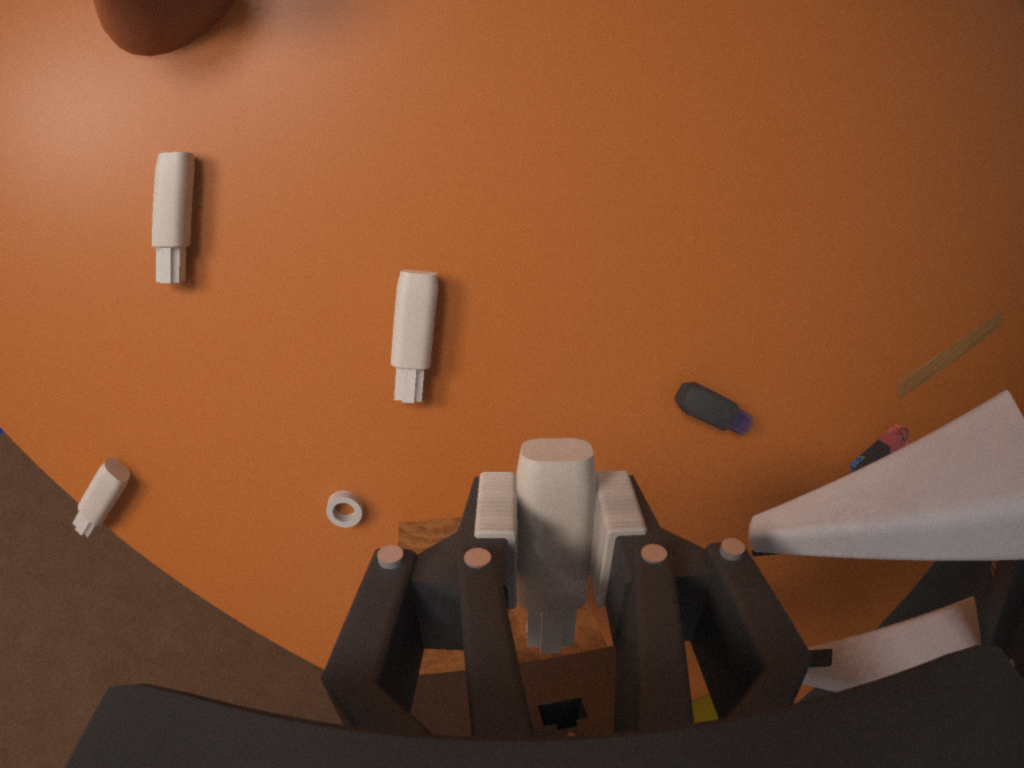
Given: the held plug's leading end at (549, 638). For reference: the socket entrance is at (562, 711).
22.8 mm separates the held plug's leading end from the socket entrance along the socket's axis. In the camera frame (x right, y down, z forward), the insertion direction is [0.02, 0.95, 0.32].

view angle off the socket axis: 34°
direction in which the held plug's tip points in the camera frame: [0.01, 0.96, 0.27]
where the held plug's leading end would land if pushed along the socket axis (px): (547, 690)
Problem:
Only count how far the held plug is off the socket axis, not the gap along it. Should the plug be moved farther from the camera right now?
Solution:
No
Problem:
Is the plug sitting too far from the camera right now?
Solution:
Yes
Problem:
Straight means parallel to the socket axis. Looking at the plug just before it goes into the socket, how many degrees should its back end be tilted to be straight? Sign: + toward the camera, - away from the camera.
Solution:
+3°
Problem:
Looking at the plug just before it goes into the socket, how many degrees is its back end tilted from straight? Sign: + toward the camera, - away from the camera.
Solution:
-3°
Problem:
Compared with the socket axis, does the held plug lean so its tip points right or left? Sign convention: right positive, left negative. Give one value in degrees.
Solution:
0
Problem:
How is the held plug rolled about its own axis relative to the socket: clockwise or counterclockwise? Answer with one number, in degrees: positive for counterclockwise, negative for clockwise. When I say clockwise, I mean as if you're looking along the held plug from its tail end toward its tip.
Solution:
-11
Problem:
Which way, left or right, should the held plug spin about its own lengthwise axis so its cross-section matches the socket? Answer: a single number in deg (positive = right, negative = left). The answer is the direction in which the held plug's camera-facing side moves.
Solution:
11
